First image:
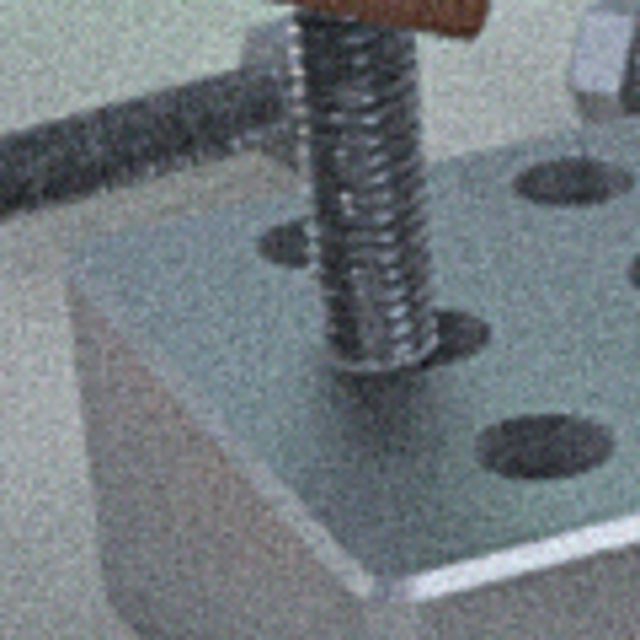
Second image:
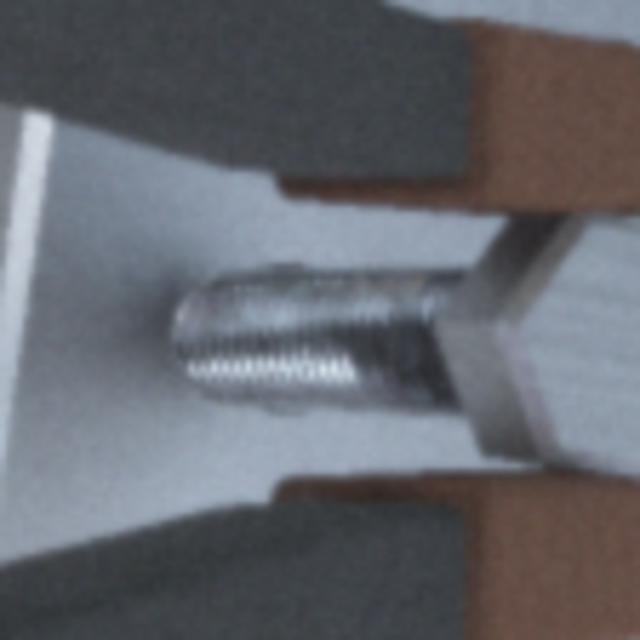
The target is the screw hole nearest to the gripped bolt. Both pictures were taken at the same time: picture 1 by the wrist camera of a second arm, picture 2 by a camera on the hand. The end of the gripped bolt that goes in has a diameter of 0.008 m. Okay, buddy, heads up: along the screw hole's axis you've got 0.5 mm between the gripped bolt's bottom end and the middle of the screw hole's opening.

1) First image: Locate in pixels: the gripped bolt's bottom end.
(376, 345)
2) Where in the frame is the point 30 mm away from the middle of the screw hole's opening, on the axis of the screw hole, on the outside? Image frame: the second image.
(589, 344)
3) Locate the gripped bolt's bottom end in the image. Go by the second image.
(235, 338)
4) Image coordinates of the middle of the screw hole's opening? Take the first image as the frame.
(423, 337)
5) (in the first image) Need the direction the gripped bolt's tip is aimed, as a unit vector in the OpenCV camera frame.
[0.05, 0.85, 0.53]
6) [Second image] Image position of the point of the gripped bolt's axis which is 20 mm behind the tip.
(428, 341)
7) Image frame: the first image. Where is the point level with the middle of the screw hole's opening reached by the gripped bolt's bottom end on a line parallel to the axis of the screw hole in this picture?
(377, 352)
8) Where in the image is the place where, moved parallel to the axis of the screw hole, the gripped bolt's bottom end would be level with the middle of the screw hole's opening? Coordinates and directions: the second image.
(231, 338)
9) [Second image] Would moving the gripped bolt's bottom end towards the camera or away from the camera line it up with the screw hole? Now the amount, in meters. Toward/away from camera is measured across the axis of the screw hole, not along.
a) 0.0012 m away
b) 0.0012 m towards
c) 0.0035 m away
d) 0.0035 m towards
c
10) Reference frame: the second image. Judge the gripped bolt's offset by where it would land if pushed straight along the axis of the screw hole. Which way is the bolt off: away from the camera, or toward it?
toward
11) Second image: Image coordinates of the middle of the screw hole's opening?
(288, 339)
